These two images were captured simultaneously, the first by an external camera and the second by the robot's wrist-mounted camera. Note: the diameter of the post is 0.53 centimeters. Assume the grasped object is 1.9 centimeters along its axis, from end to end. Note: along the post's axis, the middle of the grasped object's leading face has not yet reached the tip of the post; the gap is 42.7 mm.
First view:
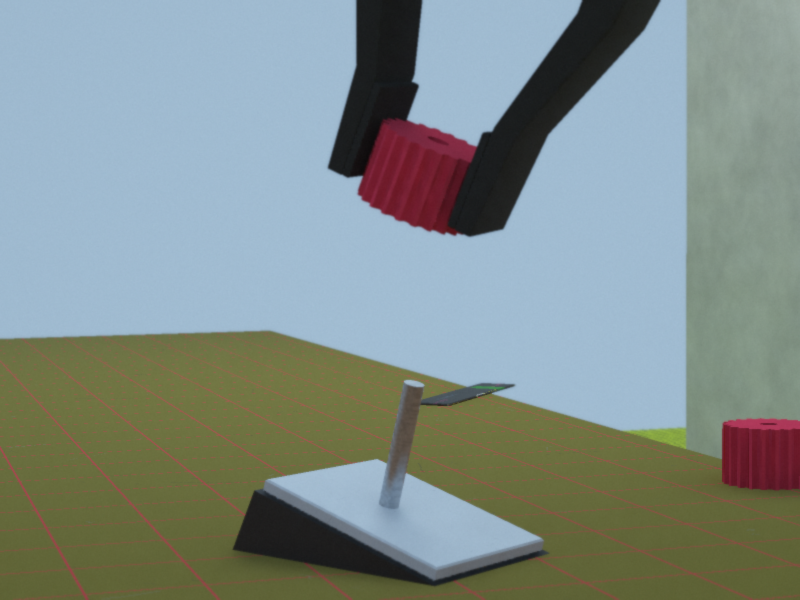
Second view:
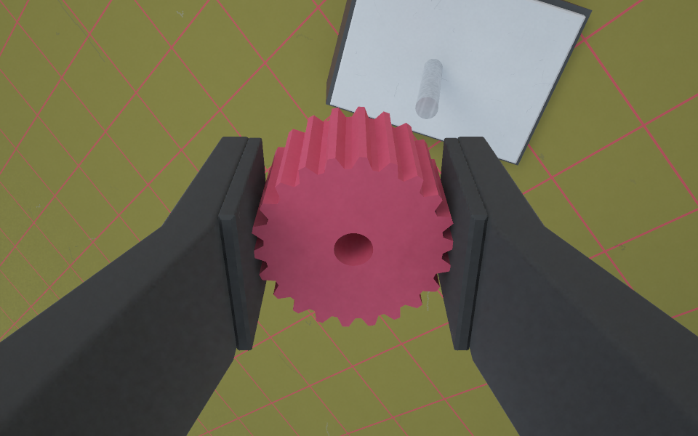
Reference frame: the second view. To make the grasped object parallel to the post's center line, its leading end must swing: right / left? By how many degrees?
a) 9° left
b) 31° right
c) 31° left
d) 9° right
d

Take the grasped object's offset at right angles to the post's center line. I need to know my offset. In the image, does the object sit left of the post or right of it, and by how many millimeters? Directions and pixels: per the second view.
Left of it, 10.1 mm

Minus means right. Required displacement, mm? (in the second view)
-10.1 mm
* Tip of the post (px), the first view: [414, 383]
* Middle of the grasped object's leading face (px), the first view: [412, 211]
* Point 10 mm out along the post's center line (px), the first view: [422, 346]
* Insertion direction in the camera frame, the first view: [-0.20, 0.95, 0.22]
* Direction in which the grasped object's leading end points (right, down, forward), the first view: [-0.34, 0.90, 0.29]
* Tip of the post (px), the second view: [426, 108]
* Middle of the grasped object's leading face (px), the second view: [353, 187]
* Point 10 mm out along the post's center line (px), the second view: [424, 123]
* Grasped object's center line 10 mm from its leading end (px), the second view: [353, 217]
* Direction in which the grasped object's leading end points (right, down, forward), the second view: [0.00, -0.52, 0.85]
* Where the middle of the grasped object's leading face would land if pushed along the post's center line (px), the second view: [383, 105]
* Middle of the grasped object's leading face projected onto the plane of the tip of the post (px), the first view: [379, 371]

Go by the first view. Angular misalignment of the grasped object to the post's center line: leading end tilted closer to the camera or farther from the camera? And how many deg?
4° farther
